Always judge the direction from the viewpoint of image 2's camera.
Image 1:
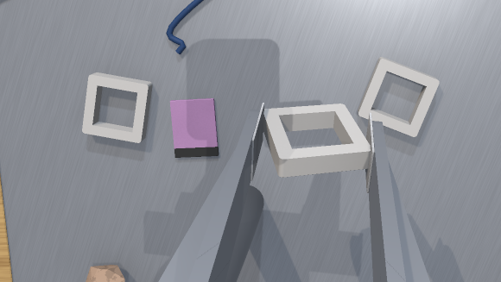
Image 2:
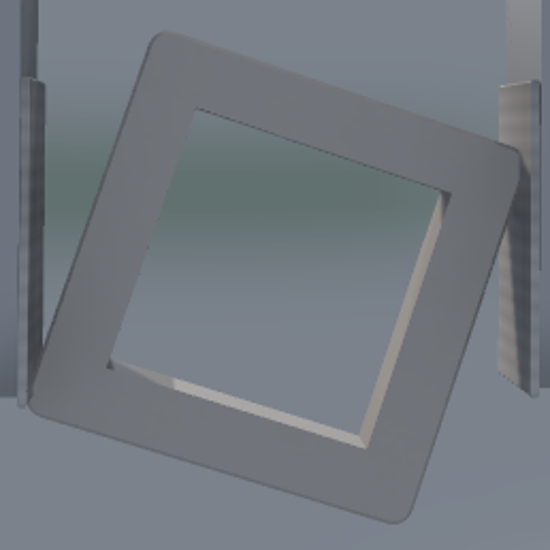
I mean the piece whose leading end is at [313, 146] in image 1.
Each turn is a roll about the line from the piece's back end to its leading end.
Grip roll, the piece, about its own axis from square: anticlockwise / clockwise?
clockwise
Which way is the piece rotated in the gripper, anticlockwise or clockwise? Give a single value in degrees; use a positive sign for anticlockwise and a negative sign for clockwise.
-18
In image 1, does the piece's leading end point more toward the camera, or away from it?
away
